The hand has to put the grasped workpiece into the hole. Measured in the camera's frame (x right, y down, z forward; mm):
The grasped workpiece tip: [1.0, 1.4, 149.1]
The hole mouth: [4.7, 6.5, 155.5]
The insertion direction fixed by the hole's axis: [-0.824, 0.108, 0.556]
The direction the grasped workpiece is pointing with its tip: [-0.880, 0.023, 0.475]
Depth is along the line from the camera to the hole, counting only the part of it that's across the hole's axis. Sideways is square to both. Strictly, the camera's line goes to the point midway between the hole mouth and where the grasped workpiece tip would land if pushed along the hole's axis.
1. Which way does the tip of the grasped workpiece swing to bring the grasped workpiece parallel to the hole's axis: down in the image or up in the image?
down

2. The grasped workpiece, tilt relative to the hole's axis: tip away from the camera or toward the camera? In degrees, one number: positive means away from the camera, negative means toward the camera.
-5

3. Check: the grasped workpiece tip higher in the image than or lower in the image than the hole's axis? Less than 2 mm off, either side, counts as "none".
higher

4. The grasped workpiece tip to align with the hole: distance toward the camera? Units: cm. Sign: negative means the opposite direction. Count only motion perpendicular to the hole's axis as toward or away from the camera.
-0.72
